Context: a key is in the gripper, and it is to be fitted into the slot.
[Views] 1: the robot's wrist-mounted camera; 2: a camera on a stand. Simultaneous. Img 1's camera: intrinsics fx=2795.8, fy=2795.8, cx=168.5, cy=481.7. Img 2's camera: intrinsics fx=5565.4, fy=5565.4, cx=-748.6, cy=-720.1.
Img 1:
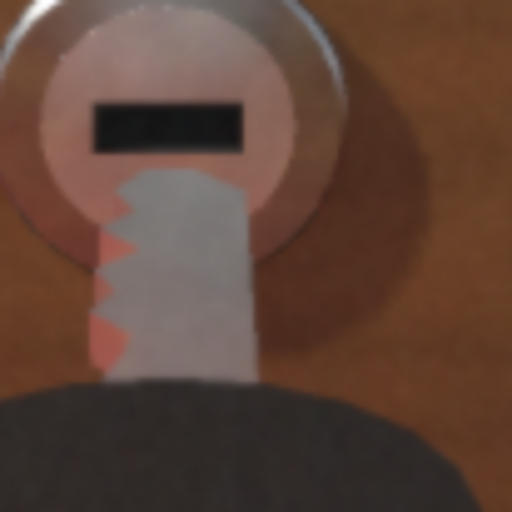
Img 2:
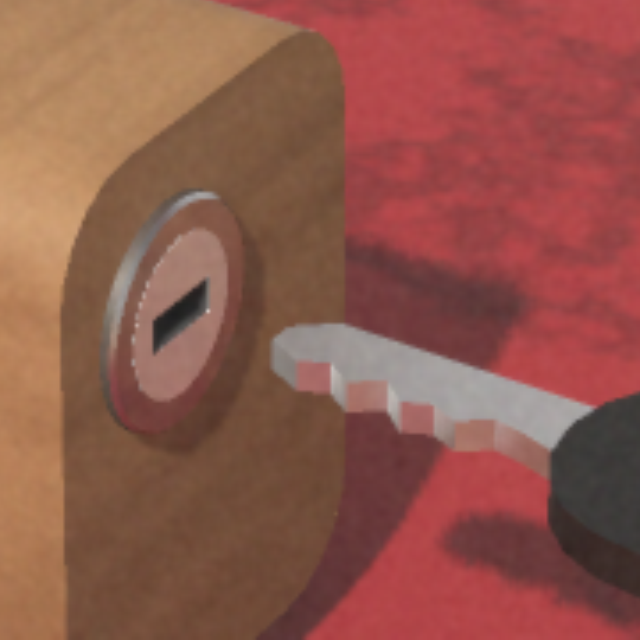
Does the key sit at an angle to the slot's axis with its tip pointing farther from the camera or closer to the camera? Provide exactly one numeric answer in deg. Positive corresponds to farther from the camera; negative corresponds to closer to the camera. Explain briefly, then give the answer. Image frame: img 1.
If it were straight, the key would be seen about 23° from end-on
It's seen about 23° from end-on
Its tail end leans 23 - 23 = 0°
=> 0
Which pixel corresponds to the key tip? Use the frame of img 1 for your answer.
(169, 192)
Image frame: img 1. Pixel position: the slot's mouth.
(167, 127)
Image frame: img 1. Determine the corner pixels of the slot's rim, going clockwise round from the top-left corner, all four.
(91, 100), (244, 100), (243, 154), (92, 154)
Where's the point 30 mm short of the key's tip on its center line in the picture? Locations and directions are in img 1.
(169, 476)
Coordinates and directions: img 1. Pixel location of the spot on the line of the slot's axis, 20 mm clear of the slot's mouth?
(168, 285)
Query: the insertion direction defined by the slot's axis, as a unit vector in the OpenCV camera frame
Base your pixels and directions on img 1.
[0.00, -0.48, 0.88]
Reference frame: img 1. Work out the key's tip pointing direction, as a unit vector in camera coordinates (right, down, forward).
[0.00, -0.48, 0.87]
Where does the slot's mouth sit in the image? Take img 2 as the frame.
(180, 315)
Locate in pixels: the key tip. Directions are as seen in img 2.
(280, 348)
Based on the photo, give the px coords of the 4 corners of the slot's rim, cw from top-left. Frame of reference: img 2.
(152, 320), (208, 275), (208, 310), (152, 355)
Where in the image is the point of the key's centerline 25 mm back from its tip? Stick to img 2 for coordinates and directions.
(576, 448)
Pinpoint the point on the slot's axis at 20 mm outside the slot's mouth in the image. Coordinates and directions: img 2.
(409, 392)
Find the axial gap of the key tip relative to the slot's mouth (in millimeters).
8.8 mm
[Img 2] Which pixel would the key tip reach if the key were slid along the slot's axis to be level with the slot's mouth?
(181, 314)
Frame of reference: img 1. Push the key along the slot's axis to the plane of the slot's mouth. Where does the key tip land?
(168, 127)
